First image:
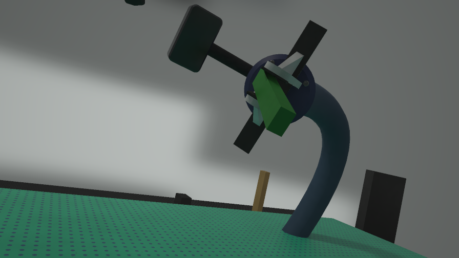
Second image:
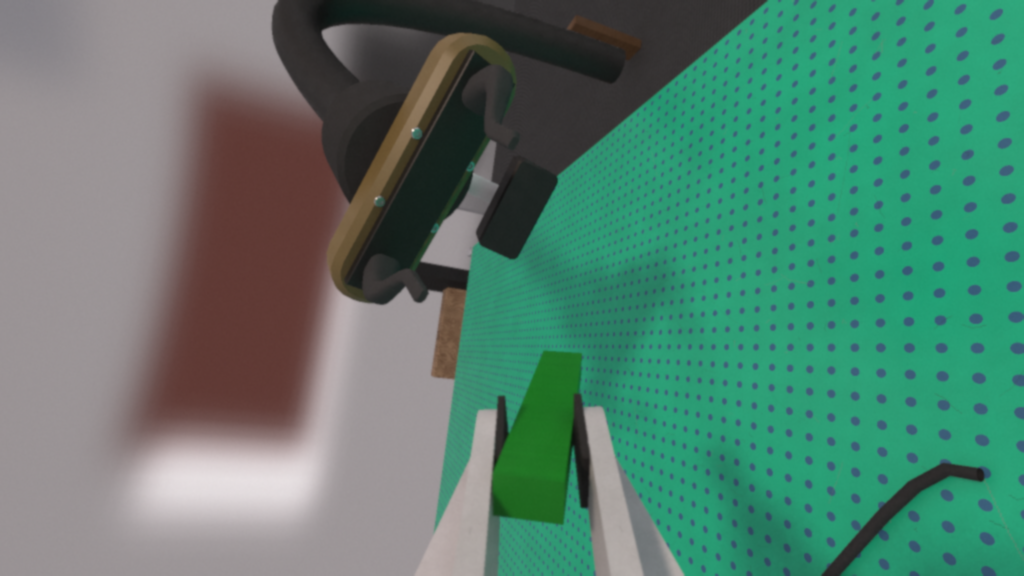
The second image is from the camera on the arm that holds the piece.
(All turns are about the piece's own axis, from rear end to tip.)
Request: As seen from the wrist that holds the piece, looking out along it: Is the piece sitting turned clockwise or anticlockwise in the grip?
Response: Clockwise

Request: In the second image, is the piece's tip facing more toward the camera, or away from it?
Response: Away

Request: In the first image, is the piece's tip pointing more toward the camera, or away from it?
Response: Toward
